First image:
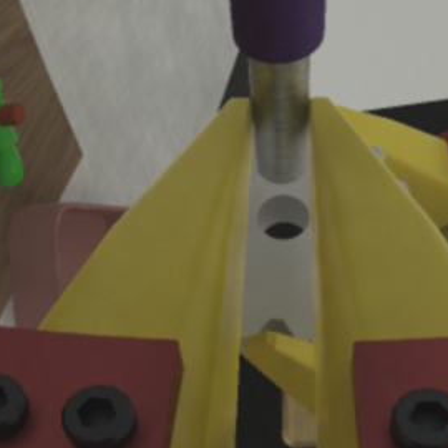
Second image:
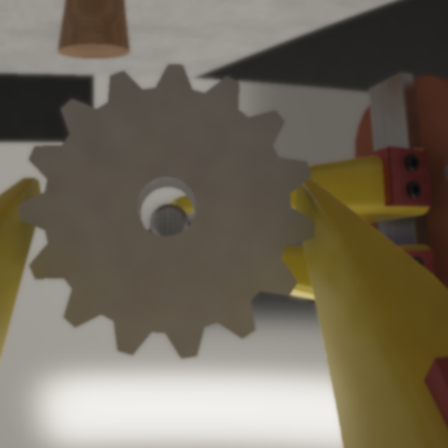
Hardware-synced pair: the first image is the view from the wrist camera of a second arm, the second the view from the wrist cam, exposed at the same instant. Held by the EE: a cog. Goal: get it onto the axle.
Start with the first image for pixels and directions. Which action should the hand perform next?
It's lined up and straight, so push it straight on.
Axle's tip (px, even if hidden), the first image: [282, 166]
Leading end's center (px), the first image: [283, 217]
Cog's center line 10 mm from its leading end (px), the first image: [284, 240]
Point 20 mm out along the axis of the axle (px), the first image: [283, 221]
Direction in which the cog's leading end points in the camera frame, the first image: [0.01, -0.68, -0.74]
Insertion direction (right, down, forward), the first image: [0.01, -0.68, -0.74]
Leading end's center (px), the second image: [167, 213]
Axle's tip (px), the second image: [169, 222]
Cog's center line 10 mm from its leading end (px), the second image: [166, 207]
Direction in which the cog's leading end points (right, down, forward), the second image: [0.01, 0.19, 0.98]
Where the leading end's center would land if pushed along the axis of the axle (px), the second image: [169, 222]
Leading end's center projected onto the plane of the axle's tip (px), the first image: [281, 166]

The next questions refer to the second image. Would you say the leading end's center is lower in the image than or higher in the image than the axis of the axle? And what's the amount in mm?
0.0 mm

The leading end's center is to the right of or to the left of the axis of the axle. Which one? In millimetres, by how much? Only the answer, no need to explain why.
0.0 mm
